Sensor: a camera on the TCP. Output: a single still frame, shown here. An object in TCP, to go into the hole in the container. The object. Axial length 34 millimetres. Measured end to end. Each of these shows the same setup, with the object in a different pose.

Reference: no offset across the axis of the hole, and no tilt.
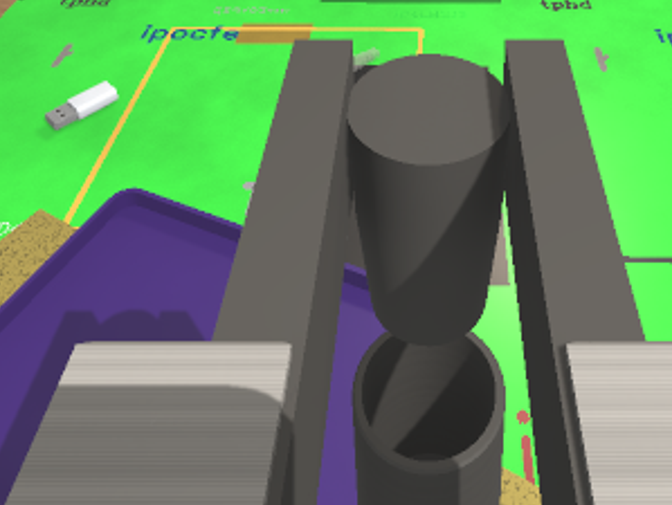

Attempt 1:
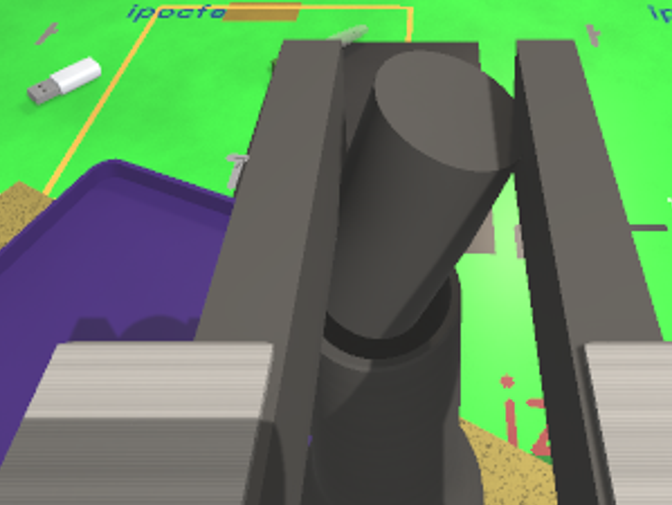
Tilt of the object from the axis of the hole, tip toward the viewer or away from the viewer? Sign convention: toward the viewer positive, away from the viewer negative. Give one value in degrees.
-3

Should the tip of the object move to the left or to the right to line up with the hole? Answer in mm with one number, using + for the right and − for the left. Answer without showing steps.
1.6

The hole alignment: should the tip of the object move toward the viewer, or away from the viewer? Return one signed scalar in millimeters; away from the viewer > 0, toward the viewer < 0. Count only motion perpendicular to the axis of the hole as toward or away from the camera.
0.9

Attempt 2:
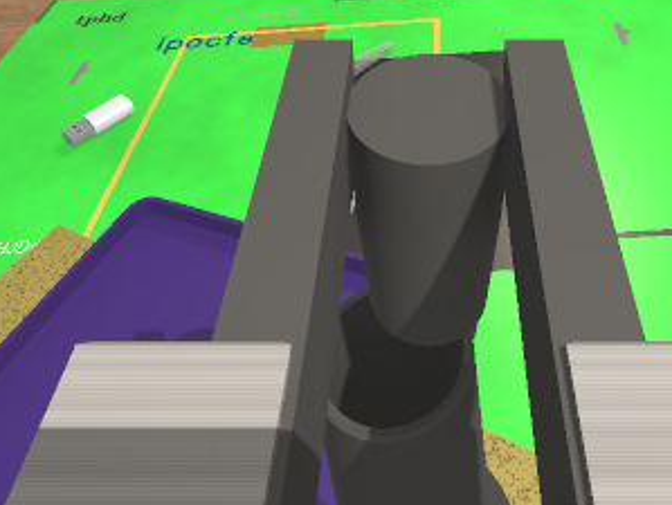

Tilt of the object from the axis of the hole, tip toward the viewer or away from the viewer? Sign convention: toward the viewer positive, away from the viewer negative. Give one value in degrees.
-1

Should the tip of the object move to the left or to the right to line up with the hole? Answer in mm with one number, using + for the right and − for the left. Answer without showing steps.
-6.7

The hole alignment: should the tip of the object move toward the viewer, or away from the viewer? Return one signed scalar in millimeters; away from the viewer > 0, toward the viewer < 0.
-2.8

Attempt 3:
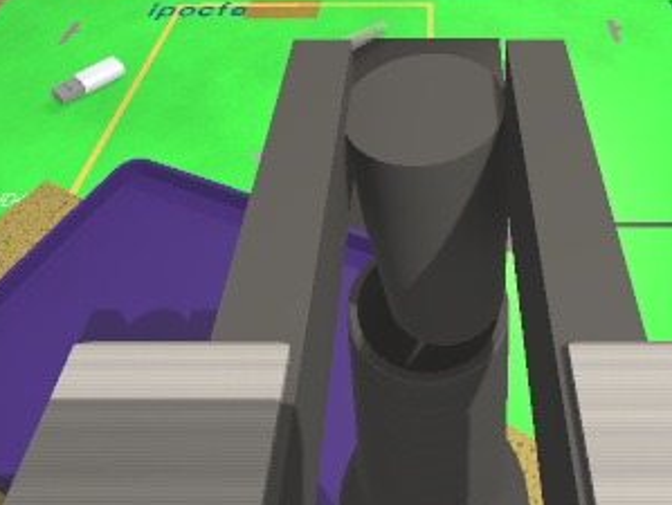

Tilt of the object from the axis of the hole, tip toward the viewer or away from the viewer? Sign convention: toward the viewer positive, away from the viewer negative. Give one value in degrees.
0

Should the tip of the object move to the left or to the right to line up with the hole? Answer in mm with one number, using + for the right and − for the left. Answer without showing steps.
-2.8

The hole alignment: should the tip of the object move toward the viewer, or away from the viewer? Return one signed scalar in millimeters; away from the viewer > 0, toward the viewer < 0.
-0.1

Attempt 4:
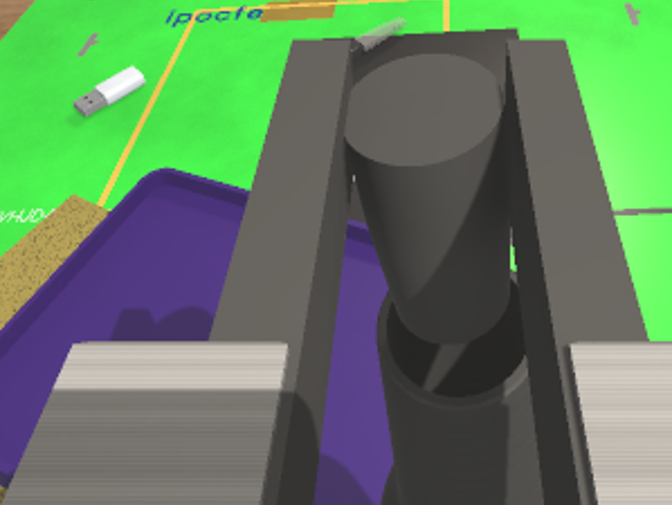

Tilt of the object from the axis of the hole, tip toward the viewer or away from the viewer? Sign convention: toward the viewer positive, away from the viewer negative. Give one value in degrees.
1

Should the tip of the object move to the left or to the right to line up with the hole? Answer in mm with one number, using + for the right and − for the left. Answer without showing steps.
0.5

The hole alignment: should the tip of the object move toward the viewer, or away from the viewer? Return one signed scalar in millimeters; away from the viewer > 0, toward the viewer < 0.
-3.0

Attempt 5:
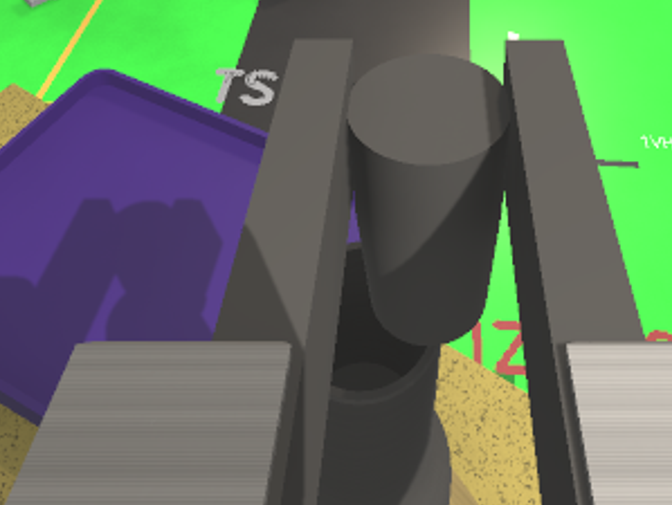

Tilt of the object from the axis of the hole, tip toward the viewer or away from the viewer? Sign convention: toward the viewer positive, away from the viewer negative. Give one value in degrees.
8

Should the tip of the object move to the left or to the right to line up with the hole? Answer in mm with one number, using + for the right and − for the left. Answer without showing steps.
-9.6

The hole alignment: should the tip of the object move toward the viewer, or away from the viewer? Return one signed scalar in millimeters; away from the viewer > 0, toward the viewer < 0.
-0.5

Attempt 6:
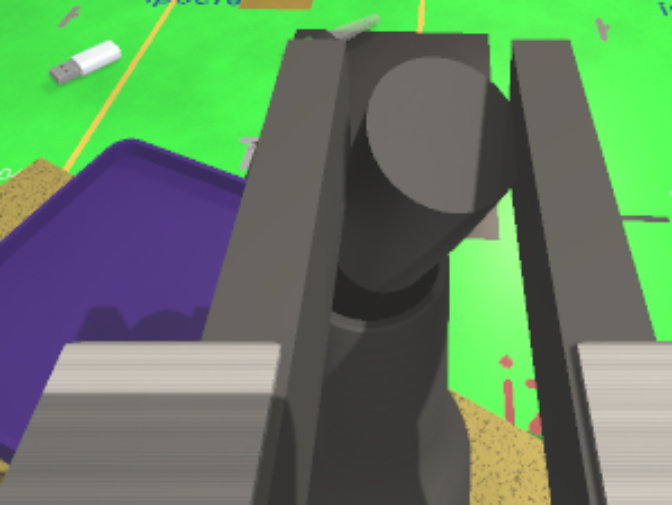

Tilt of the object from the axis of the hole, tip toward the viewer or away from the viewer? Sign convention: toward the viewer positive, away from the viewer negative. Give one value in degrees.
-21

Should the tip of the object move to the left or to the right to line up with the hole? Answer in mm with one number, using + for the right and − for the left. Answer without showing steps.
-1.4

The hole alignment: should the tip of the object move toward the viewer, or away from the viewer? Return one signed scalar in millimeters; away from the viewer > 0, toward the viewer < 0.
-1.3
